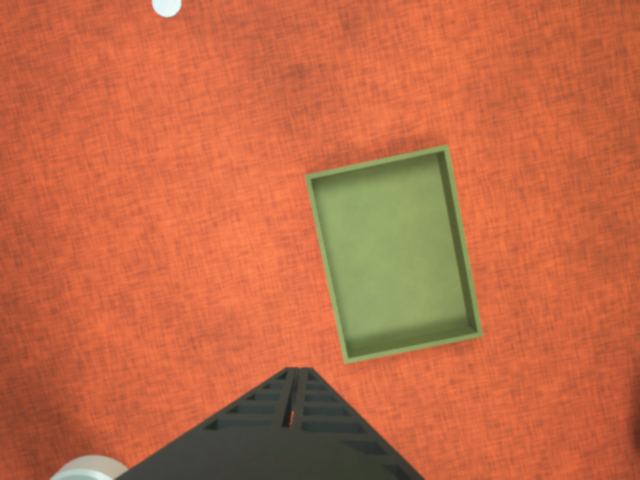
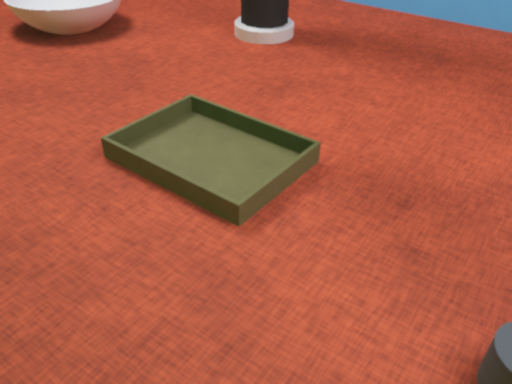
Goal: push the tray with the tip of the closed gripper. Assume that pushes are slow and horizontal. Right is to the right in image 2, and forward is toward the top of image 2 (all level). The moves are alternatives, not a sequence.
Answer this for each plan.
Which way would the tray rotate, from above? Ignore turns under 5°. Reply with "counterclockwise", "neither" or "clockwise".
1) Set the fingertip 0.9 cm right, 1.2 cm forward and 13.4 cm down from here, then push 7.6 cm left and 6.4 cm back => counterclockwise
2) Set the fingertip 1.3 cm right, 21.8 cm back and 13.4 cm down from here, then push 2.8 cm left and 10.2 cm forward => neither
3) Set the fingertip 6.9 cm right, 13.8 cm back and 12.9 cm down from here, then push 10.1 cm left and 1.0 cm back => clockwise
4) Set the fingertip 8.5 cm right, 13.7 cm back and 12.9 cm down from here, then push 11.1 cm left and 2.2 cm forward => clockwise
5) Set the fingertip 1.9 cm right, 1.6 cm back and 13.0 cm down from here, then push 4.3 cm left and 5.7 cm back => neither
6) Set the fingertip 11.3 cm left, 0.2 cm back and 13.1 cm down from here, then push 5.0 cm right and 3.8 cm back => neither
